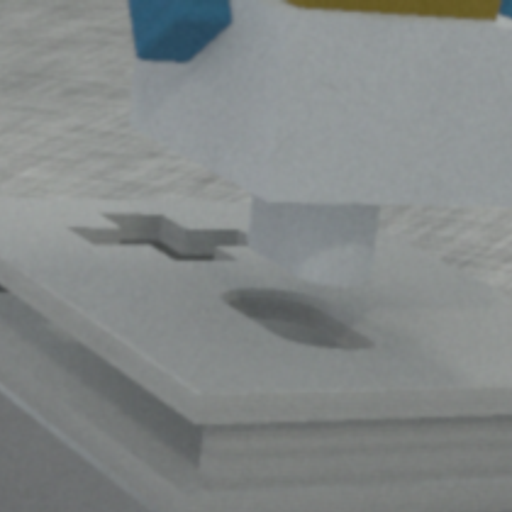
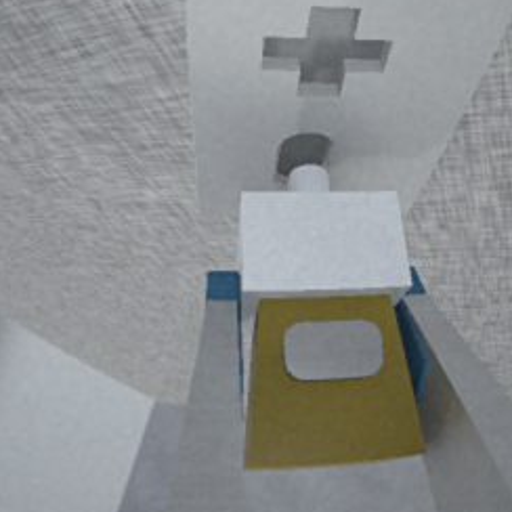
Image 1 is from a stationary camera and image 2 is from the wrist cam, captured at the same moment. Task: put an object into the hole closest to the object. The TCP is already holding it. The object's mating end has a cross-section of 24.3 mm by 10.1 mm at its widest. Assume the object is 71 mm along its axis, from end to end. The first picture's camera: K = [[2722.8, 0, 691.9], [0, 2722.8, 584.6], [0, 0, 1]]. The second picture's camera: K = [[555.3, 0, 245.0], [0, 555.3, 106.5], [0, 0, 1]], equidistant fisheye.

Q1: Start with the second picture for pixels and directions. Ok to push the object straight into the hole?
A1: Yes. It's lined up and straight, so push it straight in.
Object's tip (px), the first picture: (307, 264)
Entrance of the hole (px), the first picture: (301, 317)
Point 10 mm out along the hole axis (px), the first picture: (309, 245)
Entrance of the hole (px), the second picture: (303, 164)
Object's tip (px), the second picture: (304, 188)
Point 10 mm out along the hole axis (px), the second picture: (305, 196)
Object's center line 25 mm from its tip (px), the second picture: (311, 275)
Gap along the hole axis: 7.4 mm
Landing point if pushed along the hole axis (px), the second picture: (303, 164)
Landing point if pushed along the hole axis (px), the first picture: (301, 317)
